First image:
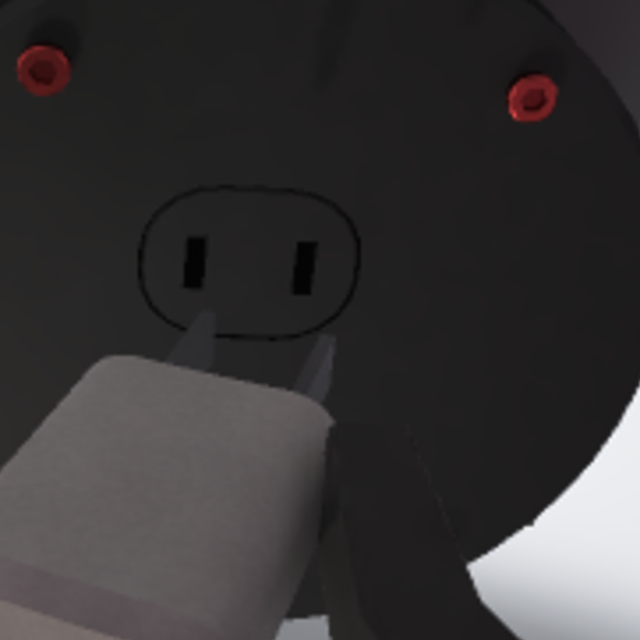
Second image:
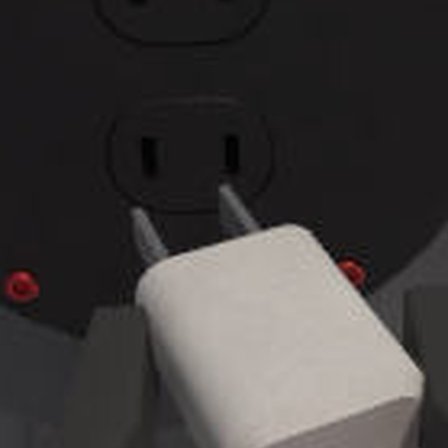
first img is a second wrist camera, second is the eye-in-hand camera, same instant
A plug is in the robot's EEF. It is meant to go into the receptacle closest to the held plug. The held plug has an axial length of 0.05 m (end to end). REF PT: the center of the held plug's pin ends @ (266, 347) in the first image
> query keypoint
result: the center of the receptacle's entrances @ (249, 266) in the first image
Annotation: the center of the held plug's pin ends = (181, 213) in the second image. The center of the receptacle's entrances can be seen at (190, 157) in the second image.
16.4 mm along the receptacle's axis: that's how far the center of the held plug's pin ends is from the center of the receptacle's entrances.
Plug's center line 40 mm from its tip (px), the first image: (112, 593)
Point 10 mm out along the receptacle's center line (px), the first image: (253, 313)
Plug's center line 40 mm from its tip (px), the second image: (299, 399)
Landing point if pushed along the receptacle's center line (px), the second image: (183, 157)
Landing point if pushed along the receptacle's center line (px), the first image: (258, 266)

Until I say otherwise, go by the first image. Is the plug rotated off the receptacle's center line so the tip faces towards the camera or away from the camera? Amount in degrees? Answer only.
Away, 7°

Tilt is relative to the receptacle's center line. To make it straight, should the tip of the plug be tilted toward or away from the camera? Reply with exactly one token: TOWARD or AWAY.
TOWARD

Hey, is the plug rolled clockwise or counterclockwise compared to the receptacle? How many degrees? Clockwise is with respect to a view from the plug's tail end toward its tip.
Counterclockwise, 2°
